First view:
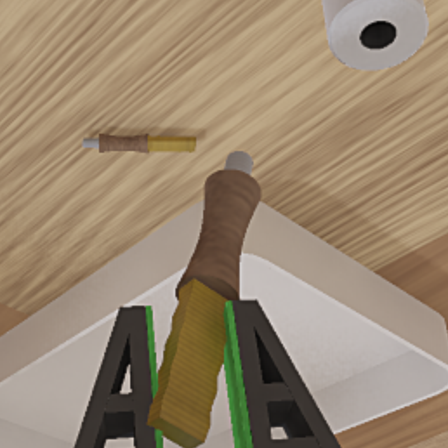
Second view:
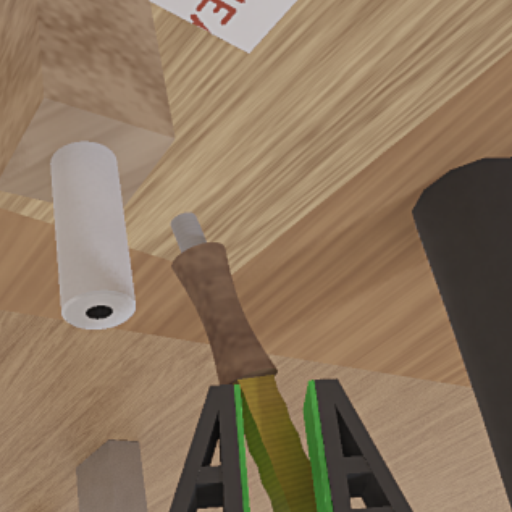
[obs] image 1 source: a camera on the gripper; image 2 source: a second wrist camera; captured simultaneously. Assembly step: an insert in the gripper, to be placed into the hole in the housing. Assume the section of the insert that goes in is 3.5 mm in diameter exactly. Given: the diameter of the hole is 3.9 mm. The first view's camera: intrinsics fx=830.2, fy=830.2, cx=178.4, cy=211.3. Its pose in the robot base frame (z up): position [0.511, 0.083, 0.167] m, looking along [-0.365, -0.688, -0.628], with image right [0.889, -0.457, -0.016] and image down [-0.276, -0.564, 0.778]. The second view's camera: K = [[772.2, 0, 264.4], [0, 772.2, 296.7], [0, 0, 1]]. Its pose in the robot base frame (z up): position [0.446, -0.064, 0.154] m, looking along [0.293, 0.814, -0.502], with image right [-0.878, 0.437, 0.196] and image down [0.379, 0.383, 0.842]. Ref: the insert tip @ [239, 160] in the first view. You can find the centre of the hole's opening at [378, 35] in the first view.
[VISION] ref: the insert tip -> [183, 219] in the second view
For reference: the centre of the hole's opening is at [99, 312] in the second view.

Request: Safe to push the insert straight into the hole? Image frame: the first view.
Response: Not yet. Tilt the insert's rear end 9.2° right and 9.1° farther from the camera, pivoting on its leading end. Move the insert 18 mm right and 17 mm closer to the camera. Then push it straight in.
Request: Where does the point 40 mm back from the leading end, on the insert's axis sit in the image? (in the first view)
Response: [176, 427]
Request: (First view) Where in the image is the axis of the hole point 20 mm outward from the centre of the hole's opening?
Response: [406, 170]
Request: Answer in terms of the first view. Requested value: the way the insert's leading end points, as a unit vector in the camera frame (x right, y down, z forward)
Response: [0.20, -0.68, 0.71]
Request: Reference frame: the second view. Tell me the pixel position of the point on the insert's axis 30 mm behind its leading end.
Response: [270, 433]
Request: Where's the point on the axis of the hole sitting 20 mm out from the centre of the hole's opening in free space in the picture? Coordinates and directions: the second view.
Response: [112, 436]
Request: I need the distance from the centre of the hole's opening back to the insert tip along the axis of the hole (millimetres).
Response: 1 mm
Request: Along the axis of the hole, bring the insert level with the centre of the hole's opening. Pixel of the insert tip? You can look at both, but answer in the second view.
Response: [182, 216]
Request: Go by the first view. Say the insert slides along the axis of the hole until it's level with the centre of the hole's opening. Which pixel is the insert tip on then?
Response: [239, 157]
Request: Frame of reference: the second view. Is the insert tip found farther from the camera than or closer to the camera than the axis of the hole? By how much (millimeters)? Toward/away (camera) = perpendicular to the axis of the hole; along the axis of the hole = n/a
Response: closer, 21 mm
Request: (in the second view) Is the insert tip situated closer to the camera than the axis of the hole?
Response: yes
